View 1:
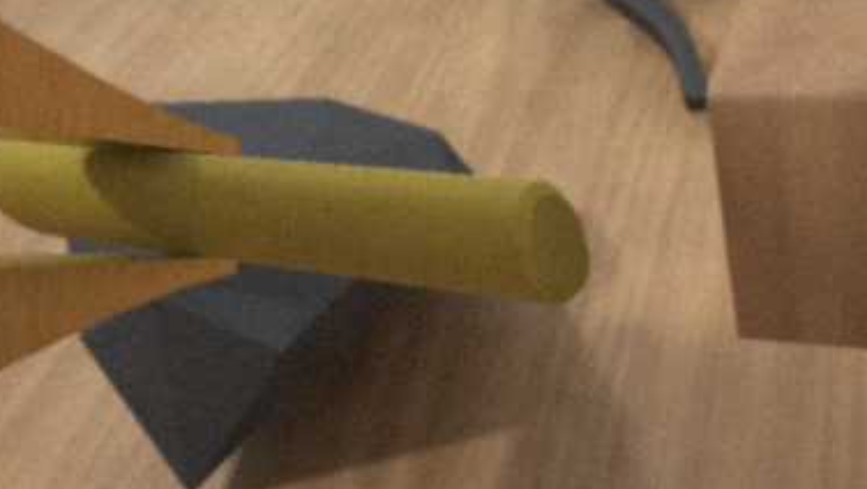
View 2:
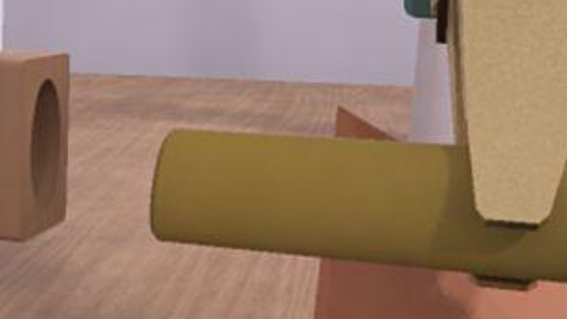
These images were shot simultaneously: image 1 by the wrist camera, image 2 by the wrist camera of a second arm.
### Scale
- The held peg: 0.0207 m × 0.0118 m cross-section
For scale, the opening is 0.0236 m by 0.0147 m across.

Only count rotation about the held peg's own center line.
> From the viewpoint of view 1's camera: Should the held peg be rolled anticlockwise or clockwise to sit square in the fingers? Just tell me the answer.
anticlockwise
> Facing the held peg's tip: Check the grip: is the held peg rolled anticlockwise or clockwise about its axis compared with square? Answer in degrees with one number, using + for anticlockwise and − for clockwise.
-25
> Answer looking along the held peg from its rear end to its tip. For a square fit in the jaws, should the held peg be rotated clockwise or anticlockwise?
clockwise
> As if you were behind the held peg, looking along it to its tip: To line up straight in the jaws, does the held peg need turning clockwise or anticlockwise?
clockwise
